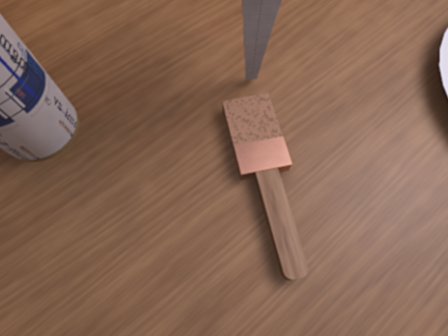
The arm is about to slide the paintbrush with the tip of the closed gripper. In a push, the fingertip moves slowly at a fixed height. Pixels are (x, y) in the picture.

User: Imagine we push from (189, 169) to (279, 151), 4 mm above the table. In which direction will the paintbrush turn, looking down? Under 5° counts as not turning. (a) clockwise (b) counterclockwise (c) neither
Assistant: a
